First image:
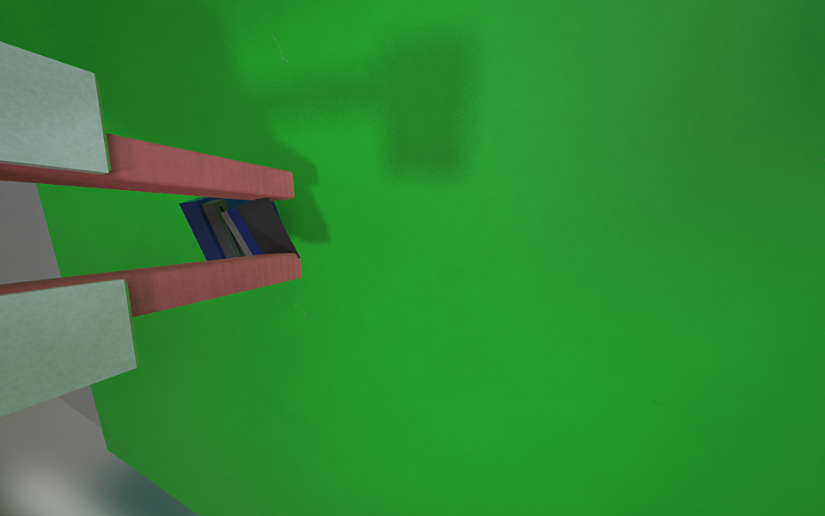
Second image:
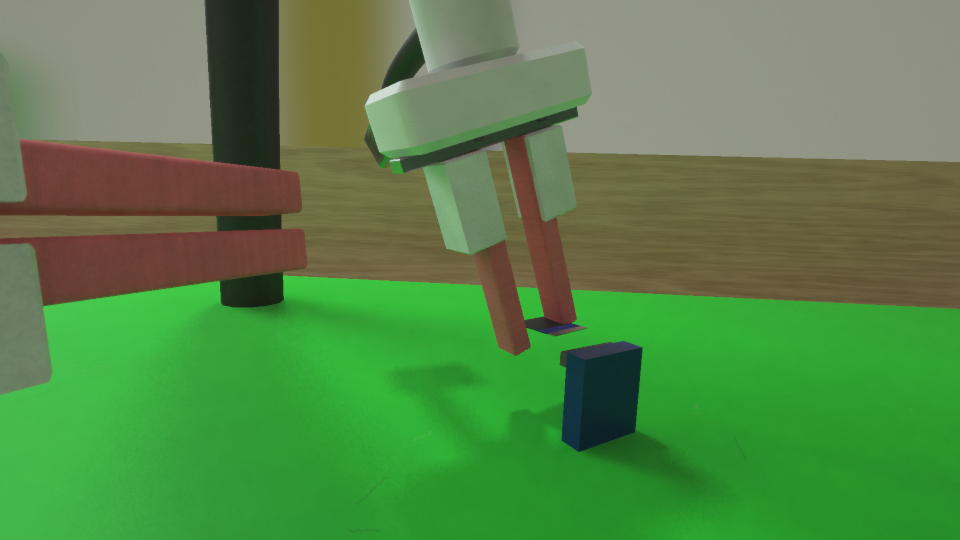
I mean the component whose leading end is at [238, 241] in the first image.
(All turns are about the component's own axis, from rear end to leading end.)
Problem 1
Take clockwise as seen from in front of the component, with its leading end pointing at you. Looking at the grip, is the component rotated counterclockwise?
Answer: no
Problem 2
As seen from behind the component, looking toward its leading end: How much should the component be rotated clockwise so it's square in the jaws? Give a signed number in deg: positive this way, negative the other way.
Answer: 21
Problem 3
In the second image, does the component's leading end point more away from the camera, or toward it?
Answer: toward
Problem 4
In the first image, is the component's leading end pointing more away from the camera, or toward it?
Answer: away
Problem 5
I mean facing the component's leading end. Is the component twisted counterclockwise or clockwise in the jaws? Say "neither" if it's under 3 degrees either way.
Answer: clockwise
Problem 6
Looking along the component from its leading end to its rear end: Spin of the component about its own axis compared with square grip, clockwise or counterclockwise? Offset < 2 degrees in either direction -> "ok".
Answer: clockwise
